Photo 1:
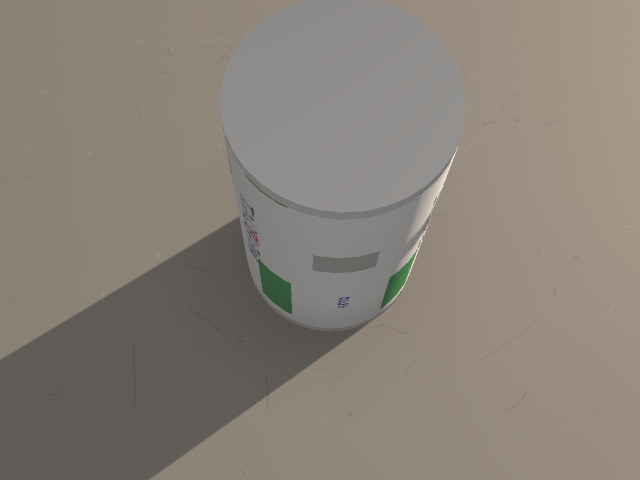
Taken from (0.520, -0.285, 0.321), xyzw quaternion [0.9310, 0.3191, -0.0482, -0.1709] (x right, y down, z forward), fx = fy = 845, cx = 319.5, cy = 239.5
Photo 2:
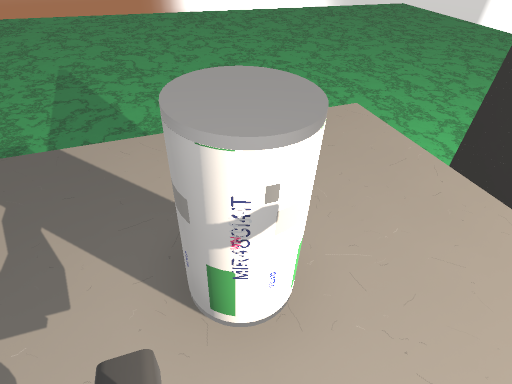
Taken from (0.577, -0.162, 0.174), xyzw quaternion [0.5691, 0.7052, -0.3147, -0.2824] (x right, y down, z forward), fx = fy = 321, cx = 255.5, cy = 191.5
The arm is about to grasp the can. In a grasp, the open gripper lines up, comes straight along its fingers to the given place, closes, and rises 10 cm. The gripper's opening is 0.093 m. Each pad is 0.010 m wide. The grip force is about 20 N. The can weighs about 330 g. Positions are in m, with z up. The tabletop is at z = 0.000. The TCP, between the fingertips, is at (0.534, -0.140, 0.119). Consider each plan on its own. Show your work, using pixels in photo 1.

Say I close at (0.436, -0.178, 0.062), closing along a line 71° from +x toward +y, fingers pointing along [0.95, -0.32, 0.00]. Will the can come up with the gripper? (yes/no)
Open fingertips: (183, 199) and (411, 67)
Their height above the table: 0.062 m
Way in: clear.
The fingers overlap it by 0.009 m from their tips.
They meet a corner or a slope.
That's too steep for friction to hold.
Answer: no

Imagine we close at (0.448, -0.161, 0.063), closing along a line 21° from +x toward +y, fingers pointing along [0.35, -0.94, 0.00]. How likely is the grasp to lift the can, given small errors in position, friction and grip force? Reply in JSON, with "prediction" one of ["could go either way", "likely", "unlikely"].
Open fingertips: (233, 78) and (493, 150)
Their height above the table: 0.063 m
Way in: clear.
The fingers overlap it by 0.004 m from their tips.
They meet a corner or a slope.
That's too steep for friction to hold.
Answer: {"prediction": "unlikely"}

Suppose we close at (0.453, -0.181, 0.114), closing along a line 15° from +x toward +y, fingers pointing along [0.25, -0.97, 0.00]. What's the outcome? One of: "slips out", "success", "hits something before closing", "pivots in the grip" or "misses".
Open fingertips: (194, 27) and (500, 143)
Their height above the table: 0.114 m
Way in: clear.
The fingers overlap it by 0.024 m from their tips.
Width at the pads: 0.063 m
Once gripped, the pads press on it about 20° from head-on.
Weight: about 330 g
Center of mass: (335, 190)
The pads can hold that.
Answer: success
